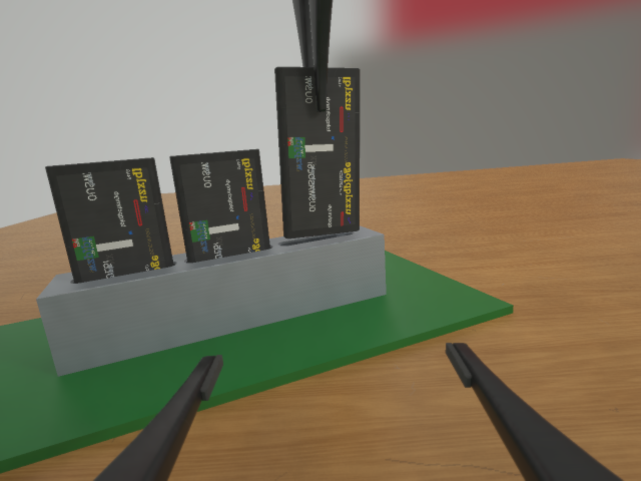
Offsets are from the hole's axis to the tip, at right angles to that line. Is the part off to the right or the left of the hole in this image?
The right
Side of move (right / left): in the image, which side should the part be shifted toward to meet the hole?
Left
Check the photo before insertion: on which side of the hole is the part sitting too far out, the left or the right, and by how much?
The right, 3.5 mm
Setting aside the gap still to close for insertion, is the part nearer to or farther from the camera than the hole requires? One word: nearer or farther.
nearer
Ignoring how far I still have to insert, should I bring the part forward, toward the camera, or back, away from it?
I should bring it back.
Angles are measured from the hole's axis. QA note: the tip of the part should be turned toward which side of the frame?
Right
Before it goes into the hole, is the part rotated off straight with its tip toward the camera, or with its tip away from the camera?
It's rotated with its tip away from the camera.
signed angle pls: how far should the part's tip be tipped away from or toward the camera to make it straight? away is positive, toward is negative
-2°
